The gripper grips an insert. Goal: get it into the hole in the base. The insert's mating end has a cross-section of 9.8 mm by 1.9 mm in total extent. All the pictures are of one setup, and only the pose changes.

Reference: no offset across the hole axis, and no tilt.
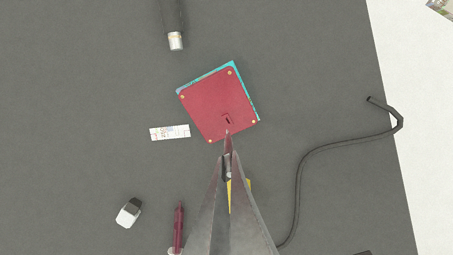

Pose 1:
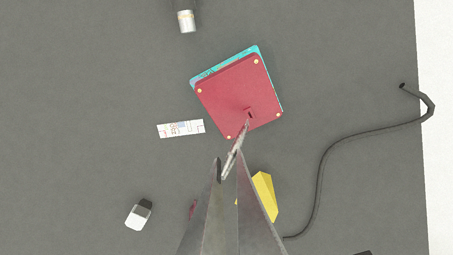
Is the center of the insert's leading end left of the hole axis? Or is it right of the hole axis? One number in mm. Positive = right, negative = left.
-4.2

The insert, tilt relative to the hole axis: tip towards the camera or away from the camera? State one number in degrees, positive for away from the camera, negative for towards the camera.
-1

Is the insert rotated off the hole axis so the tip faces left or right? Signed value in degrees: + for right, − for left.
29

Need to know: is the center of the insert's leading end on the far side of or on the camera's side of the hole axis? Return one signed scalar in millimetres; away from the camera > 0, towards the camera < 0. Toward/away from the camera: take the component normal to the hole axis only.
0.5
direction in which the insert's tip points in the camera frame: [0.36, -0.68, 0.64]

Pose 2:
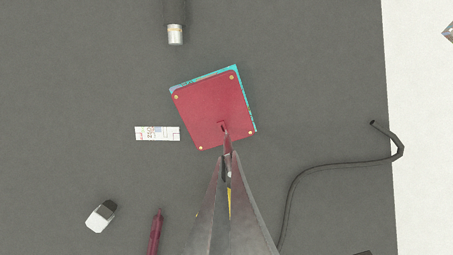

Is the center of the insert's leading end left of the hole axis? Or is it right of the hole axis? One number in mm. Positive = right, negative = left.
4.5

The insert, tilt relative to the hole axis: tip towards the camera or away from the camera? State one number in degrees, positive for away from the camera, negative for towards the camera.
1

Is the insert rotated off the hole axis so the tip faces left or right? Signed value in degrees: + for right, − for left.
-2

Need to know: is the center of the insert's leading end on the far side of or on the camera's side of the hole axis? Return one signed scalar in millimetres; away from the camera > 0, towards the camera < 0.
2.7
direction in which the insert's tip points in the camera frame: [-0.05, -0.47, 0.88]

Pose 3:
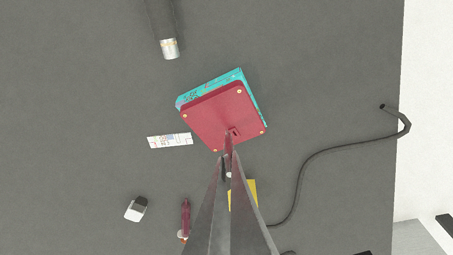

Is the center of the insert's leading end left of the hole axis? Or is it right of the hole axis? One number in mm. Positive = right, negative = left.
-6.9

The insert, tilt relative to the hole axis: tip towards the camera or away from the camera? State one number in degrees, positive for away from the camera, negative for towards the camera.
19

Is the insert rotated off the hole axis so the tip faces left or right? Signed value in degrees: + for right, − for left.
3

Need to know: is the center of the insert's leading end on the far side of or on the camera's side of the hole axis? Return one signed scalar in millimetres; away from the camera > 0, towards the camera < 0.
-7.4
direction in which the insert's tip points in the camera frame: [-0.01, -0.49, 0.87]

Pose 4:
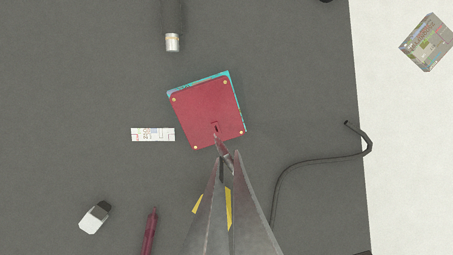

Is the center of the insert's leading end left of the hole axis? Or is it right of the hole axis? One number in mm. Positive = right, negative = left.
-2.4

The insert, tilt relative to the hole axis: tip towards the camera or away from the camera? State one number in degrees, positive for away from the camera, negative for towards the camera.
2

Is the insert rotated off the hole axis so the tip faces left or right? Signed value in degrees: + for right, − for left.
-10

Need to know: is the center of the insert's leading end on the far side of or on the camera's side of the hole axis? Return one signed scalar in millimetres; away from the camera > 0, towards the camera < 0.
-3.4
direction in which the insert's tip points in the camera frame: [-0.27, -0.40, 0.88]

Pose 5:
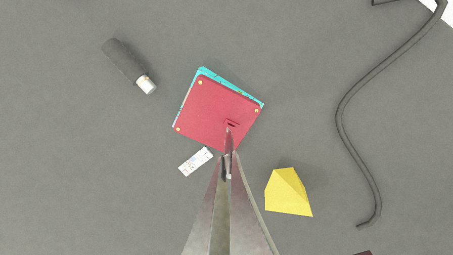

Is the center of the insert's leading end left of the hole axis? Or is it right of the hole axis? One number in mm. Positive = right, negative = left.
-2.7

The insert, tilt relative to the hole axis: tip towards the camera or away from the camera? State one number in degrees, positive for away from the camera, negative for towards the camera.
-2

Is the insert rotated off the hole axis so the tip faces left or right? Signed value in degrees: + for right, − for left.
1

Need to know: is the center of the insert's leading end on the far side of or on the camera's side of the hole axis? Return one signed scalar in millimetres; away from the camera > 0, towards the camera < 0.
2.5
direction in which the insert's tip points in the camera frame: [0.01, -0.54, 0.84]

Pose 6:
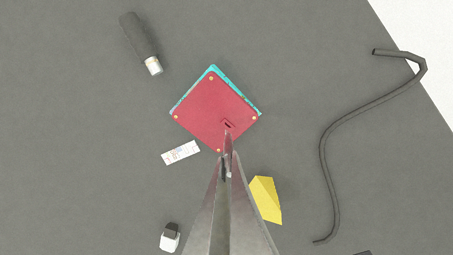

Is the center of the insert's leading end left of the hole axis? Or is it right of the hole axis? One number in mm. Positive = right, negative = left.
0.1

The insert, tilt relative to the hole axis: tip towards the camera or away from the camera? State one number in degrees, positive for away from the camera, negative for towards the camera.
0

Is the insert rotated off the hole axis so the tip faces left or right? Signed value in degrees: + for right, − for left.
0

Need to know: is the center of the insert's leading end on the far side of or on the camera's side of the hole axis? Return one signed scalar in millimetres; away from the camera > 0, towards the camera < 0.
0.0
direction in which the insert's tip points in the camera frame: [-0.02, -0.48, 0.87]

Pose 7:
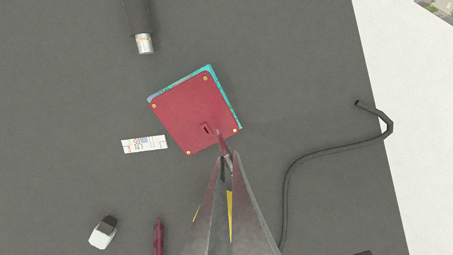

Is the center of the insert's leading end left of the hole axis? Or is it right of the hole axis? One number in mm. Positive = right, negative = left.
13.4

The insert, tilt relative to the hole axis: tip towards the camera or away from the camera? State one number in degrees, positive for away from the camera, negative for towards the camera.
-1

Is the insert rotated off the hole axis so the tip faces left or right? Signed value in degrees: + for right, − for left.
-9

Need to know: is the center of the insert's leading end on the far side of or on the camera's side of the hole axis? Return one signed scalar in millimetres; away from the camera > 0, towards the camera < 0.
0.4
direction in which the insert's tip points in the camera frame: [-0.22, -0.49, 0.84]
